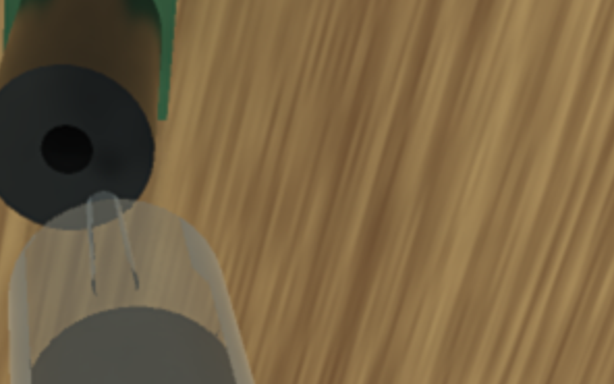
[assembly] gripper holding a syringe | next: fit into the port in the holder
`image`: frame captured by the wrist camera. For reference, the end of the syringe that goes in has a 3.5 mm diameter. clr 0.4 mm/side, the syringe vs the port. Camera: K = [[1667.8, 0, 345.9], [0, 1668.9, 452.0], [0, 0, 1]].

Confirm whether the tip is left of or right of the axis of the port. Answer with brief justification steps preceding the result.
Tip at [103, 207], port at [67, 149]
Gap along the axis ≈ 5.0 mm
Pushed straight in, it lands at [106, 184]
Its miss has a component of 44.3 px right
Scale that way ≈ 11.97 px/mm
Offset = 44.3 / 11.97 = 3.7 mm
Answer: Right
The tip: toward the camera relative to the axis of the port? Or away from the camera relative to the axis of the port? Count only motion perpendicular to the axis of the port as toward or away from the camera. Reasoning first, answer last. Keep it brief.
Tip at [103, 207], port at [67, 149]
Gap along the axis ≈ 5.0 mm
Pushed straight in, it lands at [106, 184]
Its miss has a component of 27.5 px away from the camera
Scale that way ≈ 11.06 px/mm
Offset = 27.5 / 11.06 = 2.5 mm
Answer: Away
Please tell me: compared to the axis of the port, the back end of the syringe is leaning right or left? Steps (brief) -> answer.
Tip at [103, 207]
20 mm back along its center line: [119, 310]
If it were straight, that would be at [89, 314]
The difference has a component of 28.6 px right
At about 13.91 px/mm, that's 28.6 / 13.91 = 2.1 mm
Its back end leans asin(2.1 / 20) = 6° that way, so its tip points left
Answer: Right
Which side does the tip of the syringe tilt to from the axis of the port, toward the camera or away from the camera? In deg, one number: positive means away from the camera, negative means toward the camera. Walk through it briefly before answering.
Tip at [103, 207]
20 mm back along its center line: [119, 310]
If it were straight, that would be at [89, 314]
The difference has a component of 8.5 px toward the camera
At about 12.34 px/mm, that's 8.5 / 12.34 = 0.7 mm
Its back end leans asin(0.7 / 20) = 2° that way, so its tip points away from the camera
Answer: +2
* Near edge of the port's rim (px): [70, 125]
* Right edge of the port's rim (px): [92, 154]
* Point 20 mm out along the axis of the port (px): [48, 247]
